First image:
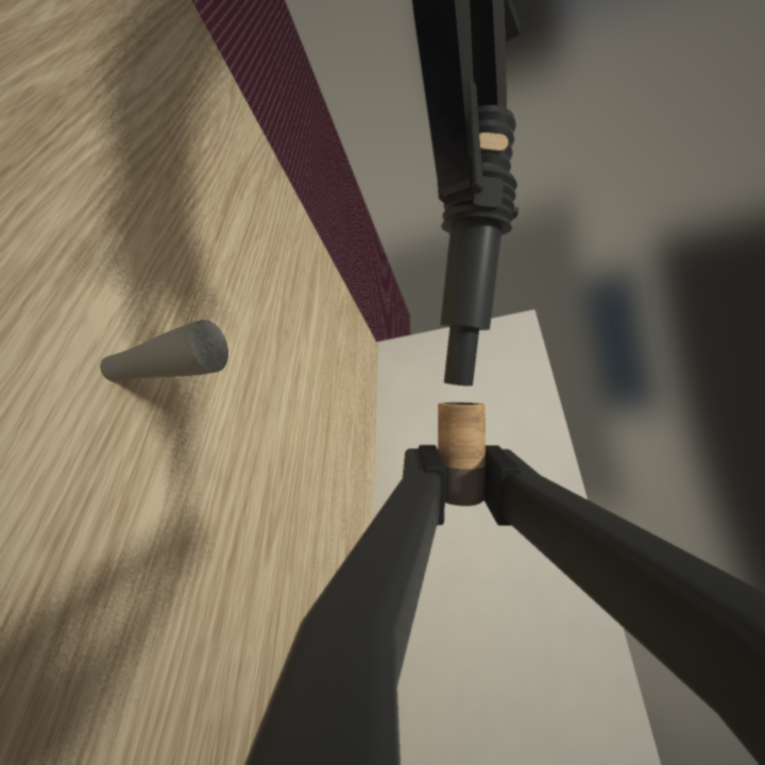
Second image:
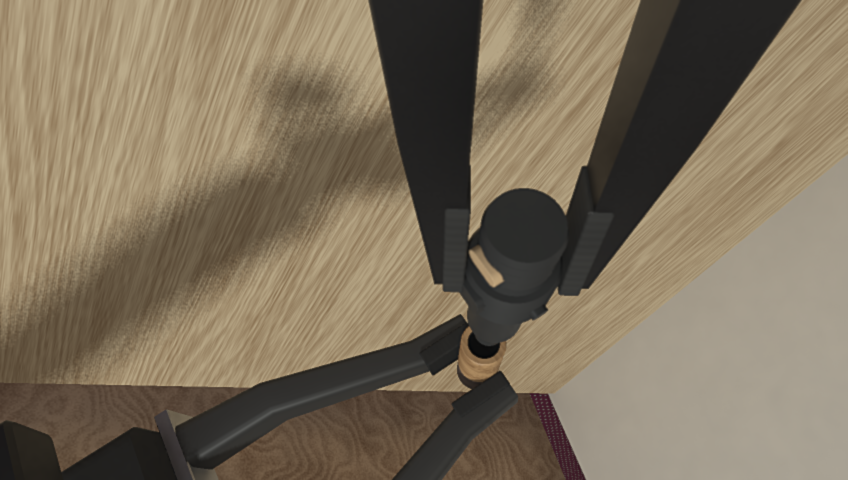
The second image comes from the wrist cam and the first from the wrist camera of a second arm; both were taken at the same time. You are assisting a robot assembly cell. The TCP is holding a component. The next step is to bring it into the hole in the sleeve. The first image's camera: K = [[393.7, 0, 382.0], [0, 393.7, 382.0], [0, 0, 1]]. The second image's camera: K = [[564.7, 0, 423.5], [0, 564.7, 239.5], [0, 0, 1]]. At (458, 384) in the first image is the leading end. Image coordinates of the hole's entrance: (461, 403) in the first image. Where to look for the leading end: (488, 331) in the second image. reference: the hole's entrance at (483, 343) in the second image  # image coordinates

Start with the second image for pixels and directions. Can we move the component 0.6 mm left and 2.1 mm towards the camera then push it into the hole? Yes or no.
No. Tilt the component's tail end 6° away from the camera, pivoting on its leading end. Then make that move, and slide it straight in.
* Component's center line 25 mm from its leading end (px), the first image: (466, 311)
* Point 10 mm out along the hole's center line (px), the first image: (461, 374)
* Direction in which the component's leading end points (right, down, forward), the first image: [-0.10, 0.99, 0.09]
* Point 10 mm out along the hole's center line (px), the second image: (486, 332)
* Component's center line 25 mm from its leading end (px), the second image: (495, 310)
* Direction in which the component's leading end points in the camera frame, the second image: [0.02, 0.40, 0.92]
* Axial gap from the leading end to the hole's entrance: 6.4 mm
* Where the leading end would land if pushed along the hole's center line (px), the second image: (487, 338)
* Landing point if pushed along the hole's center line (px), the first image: (457, 403)
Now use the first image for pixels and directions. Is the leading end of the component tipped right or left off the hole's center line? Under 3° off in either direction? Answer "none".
Left
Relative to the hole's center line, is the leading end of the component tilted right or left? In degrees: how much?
6° left
